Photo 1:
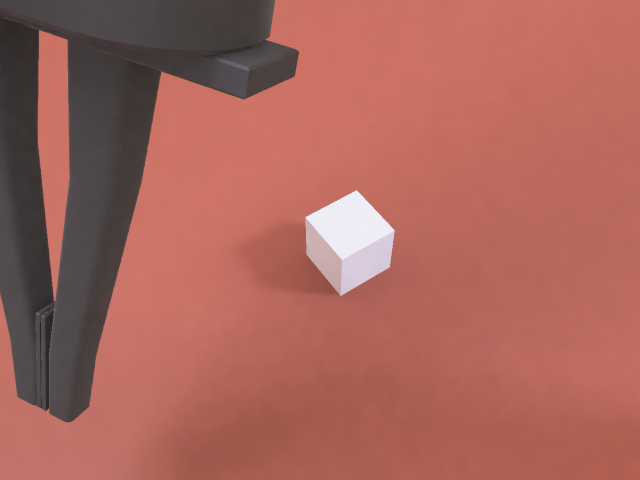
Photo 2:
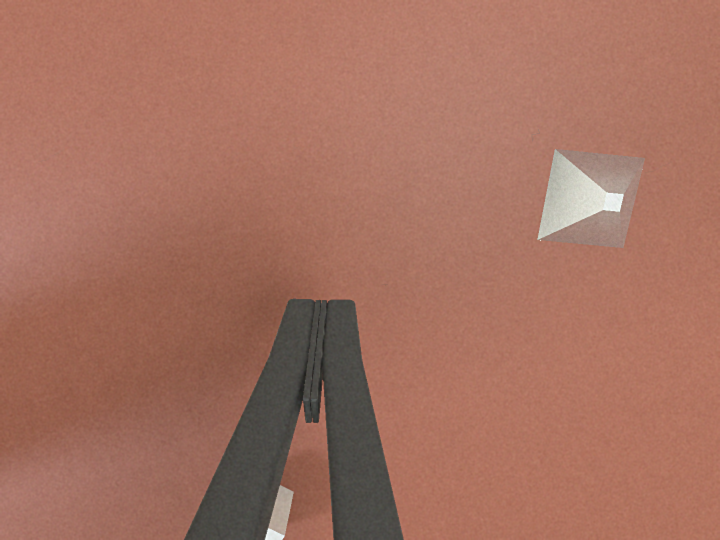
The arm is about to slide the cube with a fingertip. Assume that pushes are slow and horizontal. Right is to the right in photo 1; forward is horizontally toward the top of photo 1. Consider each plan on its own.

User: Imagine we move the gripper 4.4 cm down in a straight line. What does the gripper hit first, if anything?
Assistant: Nothing

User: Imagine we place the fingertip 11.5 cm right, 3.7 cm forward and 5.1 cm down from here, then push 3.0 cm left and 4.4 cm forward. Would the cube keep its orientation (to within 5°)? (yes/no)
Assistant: no

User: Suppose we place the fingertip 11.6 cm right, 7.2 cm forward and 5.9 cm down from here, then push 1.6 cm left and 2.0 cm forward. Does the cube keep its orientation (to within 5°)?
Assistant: No.

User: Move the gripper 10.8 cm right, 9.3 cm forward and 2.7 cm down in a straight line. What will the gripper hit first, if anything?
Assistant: Nothing

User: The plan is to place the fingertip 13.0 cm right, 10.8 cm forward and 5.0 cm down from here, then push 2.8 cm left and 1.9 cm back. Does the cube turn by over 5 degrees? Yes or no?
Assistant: Yes

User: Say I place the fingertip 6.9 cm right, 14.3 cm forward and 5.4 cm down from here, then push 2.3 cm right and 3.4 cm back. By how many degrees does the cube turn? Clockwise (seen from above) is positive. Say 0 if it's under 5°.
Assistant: 29

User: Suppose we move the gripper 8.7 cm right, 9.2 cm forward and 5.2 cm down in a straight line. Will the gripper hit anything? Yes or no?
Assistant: Yes

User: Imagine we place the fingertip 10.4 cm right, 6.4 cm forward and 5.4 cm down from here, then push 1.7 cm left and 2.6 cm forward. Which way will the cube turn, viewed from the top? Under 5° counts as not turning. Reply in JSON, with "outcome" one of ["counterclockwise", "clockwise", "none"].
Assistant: {"outcome": "clockwise"}

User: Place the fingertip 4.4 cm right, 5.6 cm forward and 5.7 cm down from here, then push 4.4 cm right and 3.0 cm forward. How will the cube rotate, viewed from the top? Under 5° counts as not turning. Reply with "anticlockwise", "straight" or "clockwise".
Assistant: anticlockwise

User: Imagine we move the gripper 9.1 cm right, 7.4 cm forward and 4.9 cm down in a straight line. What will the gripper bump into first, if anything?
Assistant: The cube

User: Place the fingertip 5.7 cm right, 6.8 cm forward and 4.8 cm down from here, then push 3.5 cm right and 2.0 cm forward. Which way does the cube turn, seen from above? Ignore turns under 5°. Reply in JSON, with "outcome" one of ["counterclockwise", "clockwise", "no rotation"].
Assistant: {"outcome": "counterclockwise"}

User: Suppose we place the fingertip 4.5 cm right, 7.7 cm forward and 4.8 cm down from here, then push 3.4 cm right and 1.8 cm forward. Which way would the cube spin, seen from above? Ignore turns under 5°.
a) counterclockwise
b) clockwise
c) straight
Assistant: b
